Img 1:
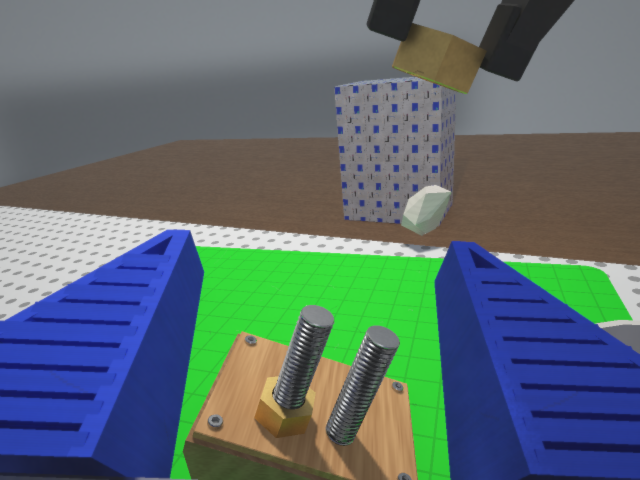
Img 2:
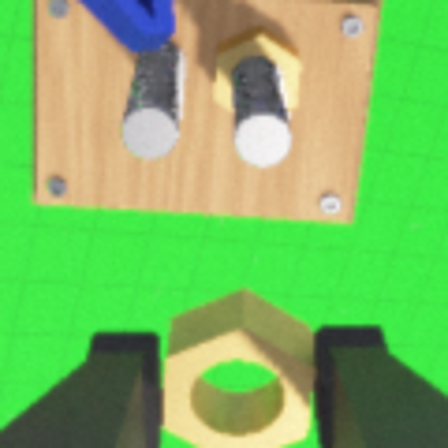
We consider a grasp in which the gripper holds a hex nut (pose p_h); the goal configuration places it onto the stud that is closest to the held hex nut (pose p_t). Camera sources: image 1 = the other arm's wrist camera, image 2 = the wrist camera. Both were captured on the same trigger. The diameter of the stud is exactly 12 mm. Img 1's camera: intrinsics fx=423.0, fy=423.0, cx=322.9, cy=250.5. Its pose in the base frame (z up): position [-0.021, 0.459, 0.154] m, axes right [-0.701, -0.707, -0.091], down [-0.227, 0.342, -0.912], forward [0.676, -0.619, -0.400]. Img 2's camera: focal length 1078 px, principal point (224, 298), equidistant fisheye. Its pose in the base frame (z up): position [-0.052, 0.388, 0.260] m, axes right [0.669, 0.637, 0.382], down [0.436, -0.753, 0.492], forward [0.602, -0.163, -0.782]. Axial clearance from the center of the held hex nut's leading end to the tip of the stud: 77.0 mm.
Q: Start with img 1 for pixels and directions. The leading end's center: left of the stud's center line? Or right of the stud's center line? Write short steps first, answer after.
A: Leading end at (427, 80), stud at (318, 314)
Gap along the axis ≈ 77.0 mm
Pushed straight on, it lands at (335, 318)
Its miss has a component of 17.8 px right
Scale that way ≈ 3.03 px/mm
Offset = 17.8 / 3.03 = 5.9 mm
Final answer: right

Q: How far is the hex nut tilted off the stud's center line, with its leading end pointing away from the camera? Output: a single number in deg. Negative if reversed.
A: -1

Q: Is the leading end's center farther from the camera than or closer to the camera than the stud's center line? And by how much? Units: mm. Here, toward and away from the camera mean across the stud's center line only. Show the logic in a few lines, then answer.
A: Img 1: leading end at (427, 80), stud at (318, 314)
Img 2: leading end at (238, 354), stud at (262, 140)
Let g be the gap along the axis, d the offset away from img 1's camera, and s the offset to the right in img 1
s ≈ 5.9 mm
In img 1 it looks 65.1 mm out along the axis: 0.84 g + 0.55 d - 0.01 s = 65.1
In img 2 it looks 29.0 mm out along the axis: 0.38 g + 0.89 d - 0.25 s = 29.0
Solving: g = 76.6 mm, d = 1.6 mm
Final answer: 1.6 mm farther

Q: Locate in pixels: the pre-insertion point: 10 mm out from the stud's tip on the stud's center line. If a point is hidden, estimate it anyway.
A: (327, 290)

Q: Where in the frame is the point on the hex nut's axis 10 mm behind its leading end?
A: (444, 39)

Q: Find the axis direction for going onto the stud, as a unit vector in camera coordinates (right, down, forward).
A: [-0.29, 0.86, 0.42]

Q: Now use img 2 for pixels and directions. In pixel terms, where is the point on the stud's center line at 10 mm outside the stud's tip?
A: (264, 160)

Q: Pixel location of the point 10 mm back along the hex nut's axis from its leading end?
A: (237, 397)

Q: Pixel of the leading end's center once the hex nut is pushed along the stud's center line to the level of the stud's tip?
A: (232, 142)
